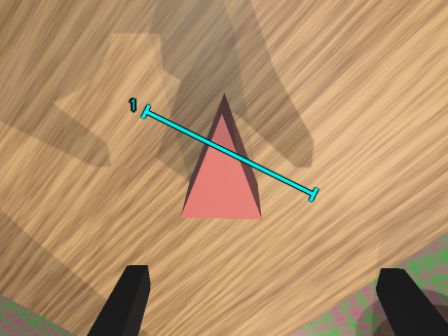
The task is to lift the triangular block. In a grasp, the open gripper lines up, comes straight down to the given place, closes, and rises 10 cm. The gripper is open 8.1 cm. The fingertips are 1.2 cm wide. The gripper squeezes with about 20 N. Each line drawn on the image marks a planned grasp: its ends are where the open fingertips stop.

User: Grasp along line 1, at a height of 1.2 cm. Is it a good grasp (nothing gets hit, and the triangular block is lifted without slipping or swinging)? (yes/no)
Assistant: yes
